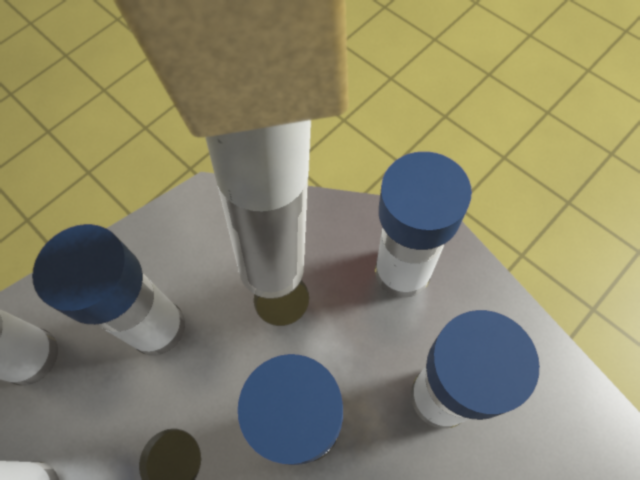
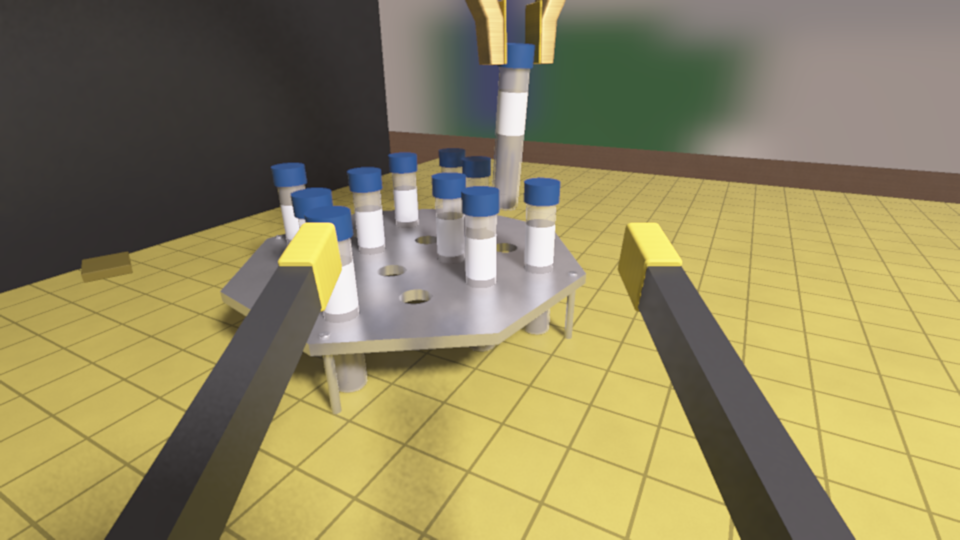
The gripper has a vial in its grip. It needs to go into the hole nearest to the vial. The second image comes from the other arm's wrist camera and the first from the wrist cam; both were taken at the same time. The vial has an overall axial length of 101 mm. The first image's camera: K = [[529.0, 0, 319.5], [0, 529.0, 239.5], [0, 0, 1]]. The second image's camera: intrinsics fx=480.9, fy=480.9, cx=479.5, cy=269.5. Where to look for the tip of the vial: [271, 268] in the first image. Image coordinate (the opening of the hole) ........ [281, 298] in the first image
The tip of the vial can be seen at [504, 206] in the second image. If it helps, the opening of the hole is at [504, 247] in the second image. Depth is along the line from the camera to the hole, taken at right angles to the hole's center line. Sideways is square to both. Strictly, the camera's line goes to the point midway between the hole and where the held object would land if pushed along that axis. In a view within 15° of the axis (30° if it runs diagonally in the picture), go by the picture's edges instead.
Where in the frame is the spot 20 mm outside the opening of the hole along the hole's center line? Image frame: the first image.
[274, 278]

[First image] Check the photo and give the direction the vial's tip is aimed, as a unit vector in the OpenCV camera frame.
[-0.05, 0.43, 0.90]

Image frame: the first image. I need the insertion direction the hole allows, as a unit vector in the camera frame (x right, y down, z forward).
[0.04, 0.40, 0.91]

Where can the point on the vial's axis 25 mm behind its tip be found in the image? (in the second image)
[506, 170]

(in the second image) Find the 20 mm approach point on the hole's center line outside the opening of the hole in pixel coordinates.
[504, 220]

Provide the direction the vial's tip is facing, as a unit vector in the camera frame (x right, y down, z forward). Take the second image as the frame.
[-0.05, 0.88, 0.47]

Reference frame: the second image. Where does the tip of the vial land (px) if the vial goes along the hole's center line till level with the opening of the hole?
[503, 248]

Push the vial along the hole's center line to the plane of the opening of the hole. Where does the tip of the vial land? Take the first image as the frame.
[283, 301]

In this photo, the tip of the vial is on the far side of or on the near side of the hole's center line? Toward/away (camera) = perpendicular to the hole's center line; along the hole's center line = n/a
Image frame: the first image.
near side

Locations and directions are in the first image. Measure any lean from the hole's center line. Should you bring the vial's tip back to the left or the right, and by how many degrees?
The right, 5.4°

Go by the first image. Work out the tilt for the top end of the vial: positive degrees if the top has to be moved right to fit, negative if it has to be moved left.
-5.4°

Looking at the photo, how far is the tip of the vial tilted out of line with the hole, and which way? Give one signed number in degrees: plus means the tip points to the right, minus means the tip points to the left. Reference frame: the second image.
-3.2°

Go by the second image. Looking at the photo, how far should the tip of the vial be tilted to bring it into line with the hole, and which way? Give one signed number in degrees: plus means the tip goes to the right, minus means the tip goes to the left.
3.2°
